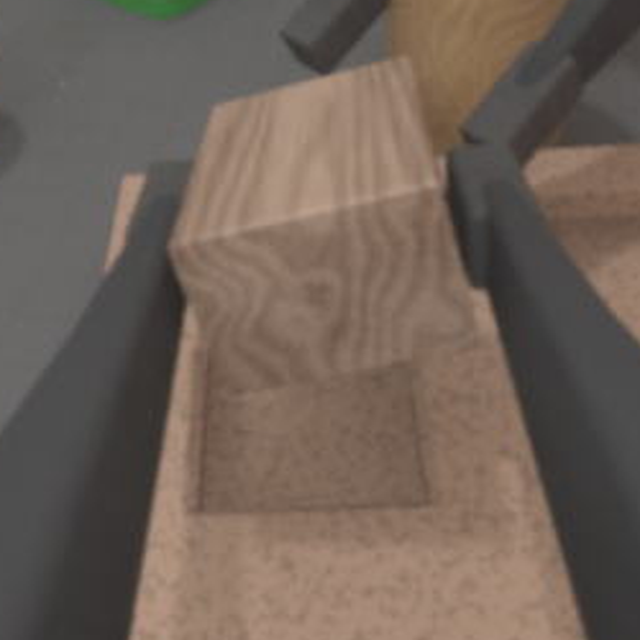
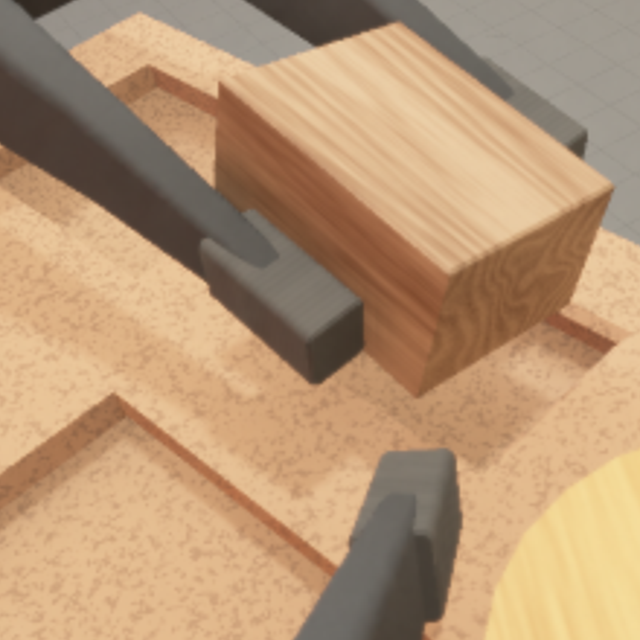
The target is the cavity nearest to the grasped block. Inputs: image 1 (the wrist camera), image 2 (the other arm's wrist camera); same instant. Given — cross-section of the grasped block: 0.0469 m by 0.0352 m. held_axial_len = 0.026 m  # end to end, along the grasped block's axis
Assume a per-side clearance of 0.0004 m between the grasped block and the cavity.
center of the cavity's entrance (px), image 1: [306, 370]
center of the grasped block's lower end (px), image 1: [349, 277]
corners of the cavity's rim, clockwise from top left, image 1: [211, 274], [394, 264], [429, 494], [195, 503]
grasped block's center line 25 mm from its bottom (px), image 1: [305, 139]
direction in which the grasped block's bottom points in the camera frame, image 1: [0.30, 0.88, 0.36]
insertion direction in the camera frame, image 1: [0.09, 0.78, 0.61]
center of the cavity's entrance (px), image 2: [451, 338]
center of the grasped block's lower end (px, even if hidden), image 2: [394, 262]
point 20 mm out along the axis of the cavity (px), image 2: [434, 253]
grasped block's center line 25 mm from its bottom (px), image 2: [421, 134]
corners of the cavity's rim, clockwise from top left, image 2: [291, 340], [427, 236], [617, 335], [480, 463]
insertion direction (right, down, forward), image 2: [0.09, 0.66, 0.74]
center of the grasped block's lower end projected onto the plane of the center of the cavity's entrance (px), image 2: [418, 363]
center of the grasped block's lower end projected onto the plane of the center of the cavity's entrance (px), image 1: [352, 370]

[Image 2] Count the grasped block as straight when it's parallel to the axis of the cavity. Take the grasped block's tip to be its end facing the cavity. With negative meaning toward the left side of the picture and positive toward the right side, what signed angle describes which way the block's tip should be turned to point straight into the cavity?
+19°

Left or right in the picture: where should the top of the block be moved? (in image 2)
Left

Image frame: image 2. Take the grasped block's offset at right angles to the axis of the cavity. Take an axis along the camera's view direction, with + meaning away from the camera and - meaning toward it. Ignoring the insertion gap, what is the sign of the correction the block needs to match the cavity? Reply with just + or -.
+

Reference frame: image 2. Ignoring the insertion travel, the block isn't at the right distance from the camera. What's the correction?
Move it farther from the camera.

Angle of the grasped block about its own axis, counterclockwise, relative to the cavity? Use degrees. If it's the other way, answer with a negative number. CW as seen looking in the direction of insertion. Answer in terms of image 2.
-1

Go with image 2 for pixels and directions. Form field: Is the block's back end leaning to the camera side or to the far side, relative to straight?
The back end leans 5° to the camera side.

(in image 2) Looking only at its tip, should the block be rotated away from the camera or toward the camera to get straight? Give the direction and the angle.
Toward the camera, 5°

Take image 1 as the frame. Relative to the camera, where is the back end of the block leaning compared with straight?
Away from the camera

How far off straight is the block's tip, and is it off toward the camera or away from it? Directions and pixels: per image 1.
15°, toward the camera
